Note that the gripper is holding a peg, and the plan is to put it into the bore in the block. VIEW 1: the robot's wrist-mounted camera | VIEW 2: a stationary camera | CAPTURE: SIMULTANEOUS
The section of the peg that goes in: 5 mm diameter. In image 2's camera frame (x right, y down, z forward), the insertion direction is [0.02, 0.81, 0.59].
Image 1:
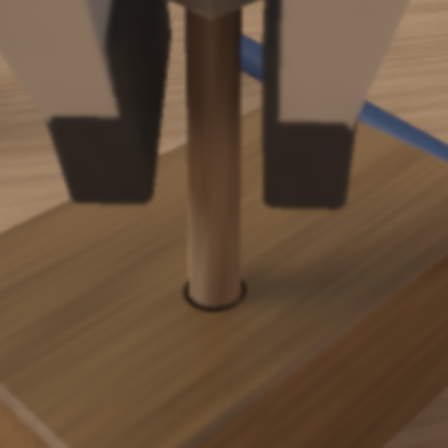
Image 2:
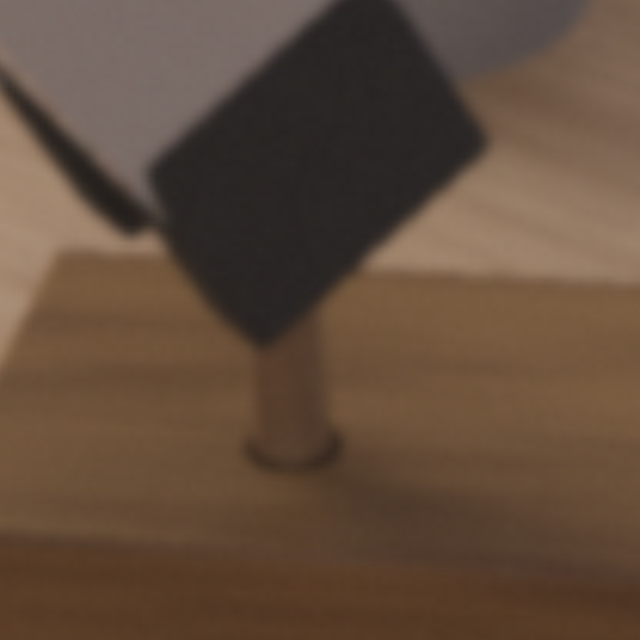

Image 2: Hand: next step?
It's lined up and straight, so push it straight in.

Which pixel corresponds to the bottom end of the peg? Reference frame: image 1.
[215, 289]

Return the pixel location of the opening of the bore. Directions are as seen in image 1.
[215, 290]

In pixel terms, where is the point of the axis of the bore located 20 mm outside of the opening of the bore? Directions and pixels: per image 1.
[213, 110]

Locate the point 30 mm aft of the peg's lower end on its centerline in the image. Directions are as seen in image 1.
[213, 4]

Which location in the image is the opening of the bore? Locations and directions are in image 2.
[293, 445]

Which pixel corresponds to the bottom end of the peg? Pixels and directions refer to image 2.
[293, 443]

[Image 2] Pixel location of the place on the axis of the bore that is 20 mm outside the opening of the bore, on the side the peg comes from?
[271, 167]

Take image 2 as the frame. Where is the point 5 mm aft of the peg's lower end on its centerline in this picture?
[288, 376]

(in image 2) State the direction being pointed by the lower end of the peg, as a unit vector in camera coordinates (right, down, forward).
[0.02, 0.81, 0.59]

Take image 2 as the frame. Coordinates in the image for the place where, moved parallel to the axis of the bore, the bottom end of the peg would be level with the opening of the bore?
[293, 445]

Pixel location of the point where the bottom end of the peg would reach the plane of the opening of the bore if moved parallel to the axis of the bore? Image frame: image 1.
[215, 290]

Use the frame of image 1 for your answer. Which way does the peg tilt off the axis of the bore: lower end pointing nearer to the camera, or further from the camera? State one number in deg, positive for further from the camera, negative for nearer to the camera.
0.0
